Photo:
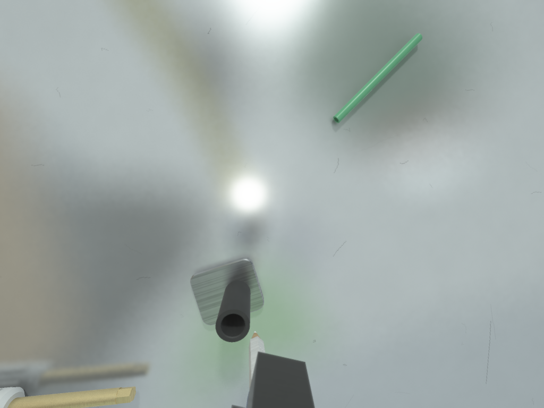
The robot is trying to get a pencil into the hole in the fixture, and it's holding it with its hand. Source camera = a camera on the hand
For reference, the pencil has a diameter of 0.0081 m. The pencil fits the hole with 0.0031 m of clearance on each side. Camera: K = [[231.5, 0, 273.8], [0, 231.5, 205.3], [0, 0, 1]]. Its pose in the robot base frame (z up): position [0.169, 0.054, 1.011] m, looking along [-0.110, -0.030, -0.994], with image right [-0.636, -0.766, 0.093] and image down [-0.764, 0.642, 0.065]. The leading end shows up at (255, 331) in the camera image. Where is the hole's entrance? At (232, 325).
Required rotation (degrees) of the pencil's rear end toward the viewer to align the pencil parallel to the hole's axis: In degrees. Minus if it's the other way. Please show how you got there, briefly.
If it were straight, the pencil would be seen about 32° from end-on
It's seen about 20° from end-on
Its rear end leans 32 - 20 = 12° toward the viewer, so its leading end points away from the viewer
Answer: -12
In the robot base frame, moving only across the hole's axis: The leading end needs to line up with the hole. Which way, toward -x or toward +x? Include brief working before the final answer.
Move to the right ≈ -13.3 mm, along [-0.69, -0.72, 0.00]
Move away from the viewer ≈ -2.6 mm, along [-0.72, 0.69, 0.00]
x: -13.3 × -0.69 + -2.6 × -0.72 = 11.0 mm
Answer: +x
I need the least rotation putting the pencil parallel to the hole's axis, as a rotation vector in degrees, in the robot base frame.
[-9, -9, 0]
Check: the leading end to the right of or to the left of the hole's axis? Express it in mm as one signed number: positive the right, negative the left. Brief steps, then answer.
Leading end at (255, 331), hole at (232, 325)
Gap along the axis ≈ 1.6 mm
Pushed straight in, it lands at (255, 330)
Its miss has a component of 22.5 px to the right
Scale that way ≈ 1.68 px/mm
Offset = 22.5 / 1.68 = 13.4 mm
Answer: 13.4
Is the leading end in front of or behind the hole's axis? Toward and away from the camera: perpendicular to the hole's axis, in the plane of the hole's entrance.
Behind
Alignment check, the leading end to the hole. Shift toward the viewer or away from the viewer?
Toward
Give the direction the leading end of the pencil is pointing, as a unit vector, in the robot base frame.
[-0.15, 0.16, -0.98]
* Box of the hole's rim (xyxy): [220, 314, 244, 337]
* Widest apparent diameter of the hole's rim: 24 px
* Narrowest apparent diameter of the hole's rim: 23 px
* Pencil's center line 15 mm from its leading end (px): (255, 342)
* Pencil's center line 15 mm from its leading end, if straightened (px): (255, 349)
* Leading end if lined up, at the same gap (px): (232, 327)
